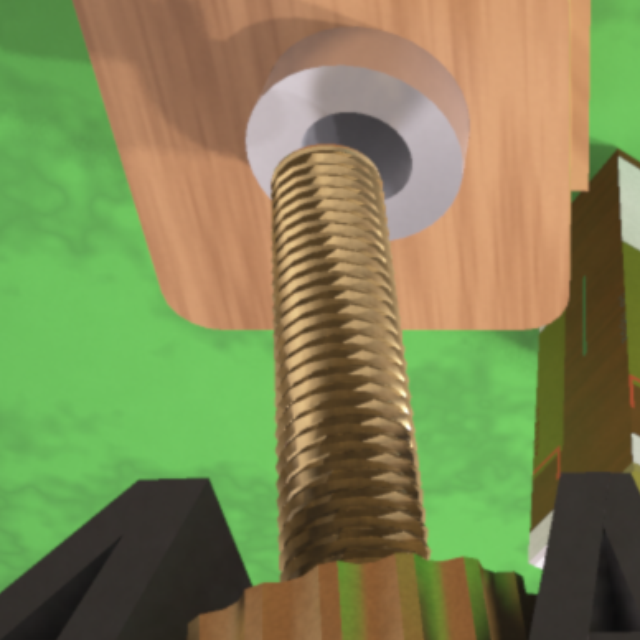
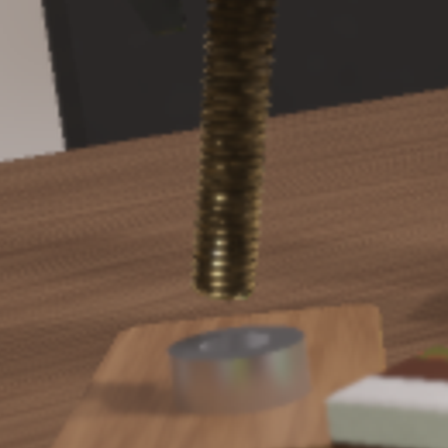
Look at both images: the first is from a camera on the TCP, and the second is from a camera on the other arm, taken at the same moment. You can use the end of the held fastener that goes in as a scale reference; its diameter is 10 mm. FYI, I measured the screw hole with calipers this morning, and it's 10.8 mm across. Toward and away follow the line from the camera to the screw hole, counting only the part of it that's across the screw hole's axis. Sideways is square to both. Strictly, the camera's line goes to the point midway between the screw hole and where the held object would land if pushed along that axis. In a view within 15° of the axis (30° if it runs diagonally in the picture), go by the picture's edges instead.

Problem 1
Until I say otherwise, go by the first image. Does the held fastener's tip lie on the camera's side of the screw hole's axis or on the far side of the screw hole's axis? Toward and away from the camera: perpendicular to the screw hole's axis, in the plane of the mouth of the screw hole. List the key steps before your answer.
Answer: The first image: tip at [327, 183], screw hole at [356, 159]
The second image: tip at [222, 290], screw hole at [236, 342]
Let g be the gap along the axis, d the offset away from the first image's camera, and s the offset to the right in the first image
s ≈ -1.9 mm
In the first image it looks 3.0 mm out along the axis: 0.56 g + 0.83 d + 0.01 s = 3.0
In the second image it looks 8.0 mm out along the axis: 0.97 g - 0.2 d - 0.1 s = 8.0
Solving: g = 7.7 mm, d = -1.6 mm
=> camera's side
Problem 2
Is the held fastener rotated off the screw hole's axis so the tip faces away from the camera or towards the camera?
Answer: towards
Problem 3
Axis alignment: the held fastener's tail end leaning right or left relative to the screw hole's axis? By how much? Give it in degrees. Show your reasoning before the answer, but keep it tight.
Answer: Tip at [327, 183]
30 mm back along its center line: [346, 435]
If it were straight, that would be at [251, 410]
The difference has a component of 99.4 px right
At about 14.41 px/mm, that's 99.4 / 14.41 = 6.9 mm
Its tail end leans asin(6.9 / 30) = 13° that way, so its tip points left
=> 13° right
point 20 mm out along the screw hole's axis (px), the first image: [319, 282]
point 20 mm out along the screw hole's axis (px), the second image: [219, 210]
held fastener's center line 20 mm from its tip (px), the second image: [231, 159]
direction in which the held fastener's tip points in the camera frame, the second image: [-0.12, 0.90, 0.42]
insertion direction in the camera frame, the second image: [0.09, 0.94, 0.32]
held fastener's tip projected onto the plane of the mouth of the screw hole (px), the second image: [229, 339]
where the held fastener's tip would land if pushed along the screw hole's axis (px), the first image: [341, 140]
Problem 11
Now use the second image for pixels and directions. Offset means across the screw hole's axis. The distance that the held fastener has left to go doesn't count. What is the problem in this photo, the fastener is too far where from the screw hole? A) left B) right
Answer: A
